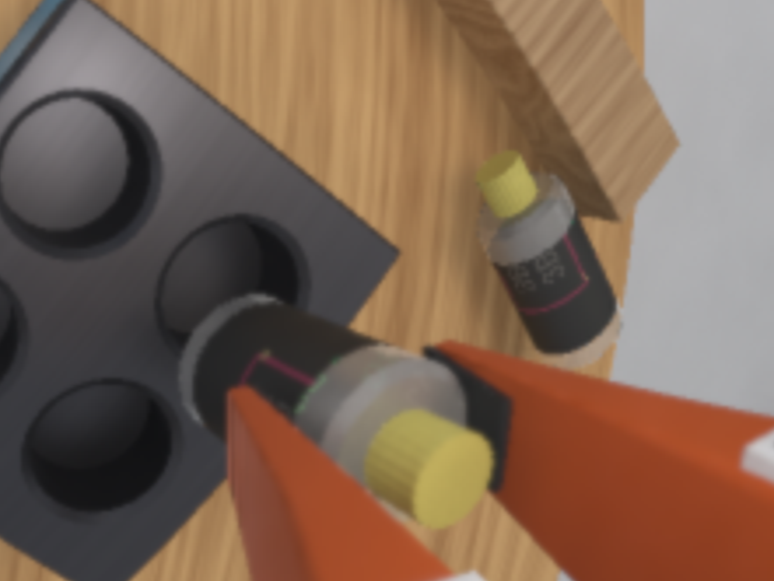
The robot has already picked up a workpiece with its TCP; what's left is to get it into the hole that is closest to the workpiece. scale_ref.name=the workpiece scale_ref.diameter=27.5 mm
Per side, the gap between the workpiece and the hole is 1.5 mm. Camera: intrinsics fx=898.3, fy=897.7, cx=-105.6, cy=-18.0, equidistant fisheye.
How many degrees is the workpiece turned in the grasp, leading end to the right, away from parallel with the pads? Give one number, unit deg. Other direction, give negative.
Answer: -9
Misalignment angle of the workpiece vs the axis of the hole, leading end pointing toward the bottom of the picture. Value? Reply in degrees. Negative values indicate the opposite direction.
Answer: 1
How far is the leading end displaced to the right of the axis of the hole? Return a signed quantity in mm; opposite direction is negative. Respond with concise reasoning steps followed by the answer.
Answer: Leading end at (240, 362), hole at (234, 295)
Gap along the axis ≈ 14.8 mm
Pushed straight in, it lands at (218, 341)
Its miss has a component of 14.2 px to the left
Scale that way ≈ 4.58 px/mm
Offset = 14.2 / 4.58 = 3.1 mm
So: -3.1
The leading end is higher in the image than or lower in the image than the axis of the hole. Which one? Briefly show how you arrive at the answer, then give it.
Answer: Leading end at (240, 362), hole at (234, 295)
Gap along the axis ≈ 14.8 mm
Pushed straight in, it lands at (218, 341)
Its miss has a component of 44.9 px toward the bottom of the picture
Scale that way ≈ 4.62 px/mm
Offset = 44.9 / 4.62 = 9.7 mm
So: lower
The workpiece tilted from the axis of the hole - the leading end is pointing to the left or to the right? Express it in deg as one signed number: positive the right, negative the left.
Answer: -9
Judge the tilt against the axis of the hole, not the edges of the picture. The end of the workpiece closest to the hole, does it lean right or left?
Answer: It leans left.
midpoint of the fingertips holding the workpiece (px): (341, 407)
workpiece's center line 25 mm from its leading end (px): (306, 400)
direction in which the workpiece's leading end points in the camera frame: [-0.09, 0.12, 0.99]
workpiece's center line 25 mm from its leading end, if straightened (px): (286, 406)
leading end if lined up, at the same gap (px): (258, 313)
